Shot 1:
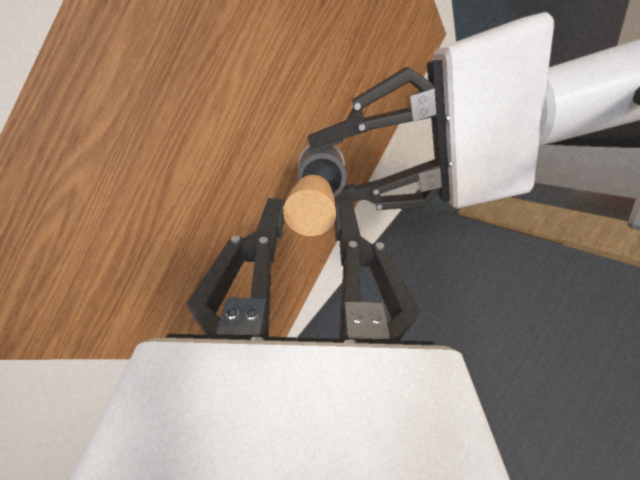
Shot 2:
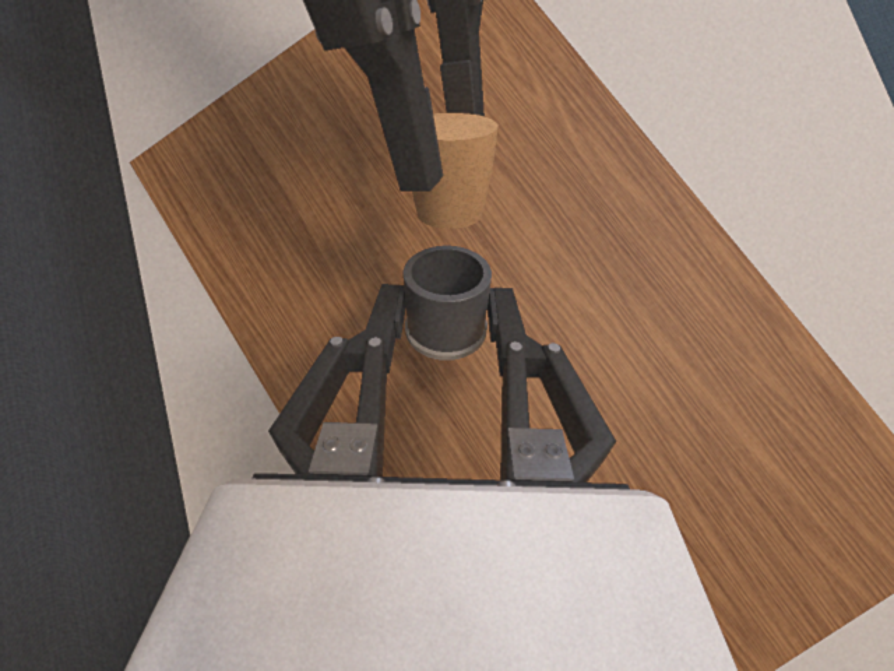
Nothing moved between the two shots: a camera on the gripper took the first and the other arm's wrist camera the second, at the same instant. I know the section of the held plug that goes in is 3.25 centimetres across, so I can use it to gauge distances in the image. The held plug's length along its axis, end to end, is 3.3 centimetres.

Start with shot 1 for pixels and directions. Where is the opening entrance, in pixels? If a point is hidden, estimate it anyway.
(322, 178)
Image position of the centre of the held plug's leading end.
(313, 192)
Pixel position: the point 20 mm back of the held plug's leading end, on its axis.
(311, 204)
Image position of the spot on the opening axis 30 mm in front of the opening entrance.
(322, 192)
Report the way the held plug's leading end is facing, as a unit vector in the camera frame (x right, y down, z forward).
[0.05, -0.58, 0.81]
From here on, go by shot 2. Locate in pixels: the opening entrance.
(447, 270)
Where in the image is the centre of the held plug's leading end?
(449, 213)
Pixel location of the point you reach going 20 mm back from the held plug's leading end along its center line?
(449, 163)
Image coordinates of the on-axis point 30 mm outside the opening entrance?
(448, 210)
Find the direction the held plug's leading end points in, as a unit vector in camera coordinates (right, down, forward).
[0.01, 0.72, 0.69]
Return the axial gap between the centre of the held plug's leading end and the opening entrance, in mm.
25
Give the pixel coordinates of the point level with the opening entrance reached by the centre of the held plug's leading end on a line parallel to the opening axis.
(448, 261)
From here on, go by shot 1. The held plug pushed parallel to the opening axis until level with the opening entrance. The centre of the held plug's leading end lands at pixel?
(313, 180)
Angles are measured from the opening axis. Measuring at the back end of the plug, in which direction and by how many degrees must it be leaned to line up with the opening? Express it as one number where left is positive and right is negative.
-4°
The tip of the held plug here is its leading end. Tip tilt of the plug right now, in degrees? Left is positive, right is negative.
-4°
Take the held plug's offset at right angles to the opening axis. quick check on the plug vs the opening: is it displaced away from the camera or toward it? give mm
away from the camera, 2 mm
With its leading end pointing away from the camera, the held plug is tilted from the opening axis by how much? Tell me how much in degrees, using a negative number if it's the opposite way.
-3
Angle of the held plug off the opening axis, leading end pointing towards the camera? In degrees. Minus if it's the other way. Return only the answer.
3
